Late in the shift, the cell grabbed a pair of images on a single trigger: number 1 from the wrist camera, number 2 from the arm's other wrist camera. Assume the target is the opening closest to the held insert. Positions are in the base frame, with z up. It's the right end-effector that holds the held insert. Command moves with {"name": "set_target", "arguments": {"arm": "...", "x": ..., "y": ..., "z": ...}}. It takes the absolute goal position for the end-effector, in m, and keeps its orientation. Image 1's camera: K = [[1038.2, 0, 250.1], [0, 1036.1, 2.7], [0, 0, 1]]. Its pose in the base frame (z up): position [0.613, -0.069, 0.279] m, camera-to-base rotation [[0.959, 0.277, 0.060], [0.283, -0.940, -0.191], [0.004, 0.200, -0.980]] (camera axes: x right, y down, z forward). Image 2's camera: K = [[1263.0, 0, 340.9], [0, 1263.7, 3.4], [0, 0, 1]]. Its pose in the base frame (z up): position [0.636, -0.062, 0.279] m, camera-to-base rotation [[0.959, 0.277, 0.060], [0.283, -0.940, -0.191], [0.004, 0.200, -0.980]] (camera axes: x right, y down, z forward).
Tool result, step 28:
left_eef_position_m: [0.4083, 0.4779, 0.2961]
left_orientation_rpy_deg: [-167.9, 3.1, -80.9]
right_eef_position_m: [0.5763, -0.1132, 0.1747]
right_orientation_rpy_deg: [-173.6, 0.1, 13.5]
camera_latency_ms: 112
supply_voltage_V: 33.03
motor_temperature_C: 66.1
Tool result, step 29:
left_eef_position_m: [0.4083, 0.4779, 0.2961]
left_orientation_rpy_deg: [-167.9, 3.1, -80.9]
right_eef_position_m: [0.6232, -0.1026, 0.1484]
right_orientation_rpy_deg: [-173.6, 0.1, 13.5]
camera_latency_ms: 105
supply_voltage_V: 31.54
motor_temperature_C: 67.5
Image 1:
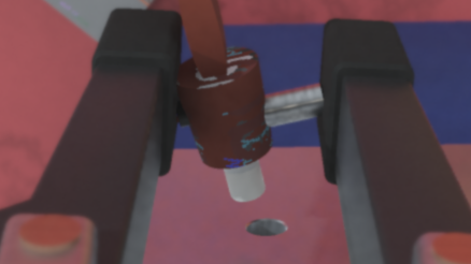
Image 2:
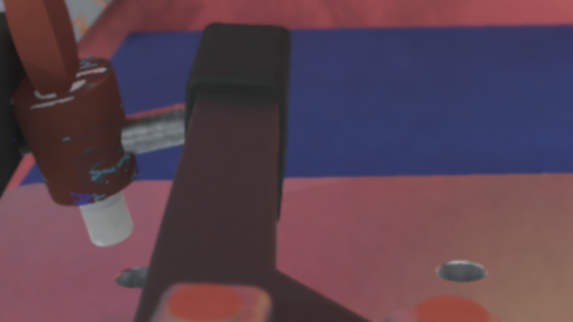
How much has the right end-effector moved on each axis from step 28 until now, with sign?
[0.0469, 0.0106, -0.0263]
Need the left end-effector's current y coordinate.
0.4779 m
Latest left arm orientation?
[-167.9, 3.1, -80.9]
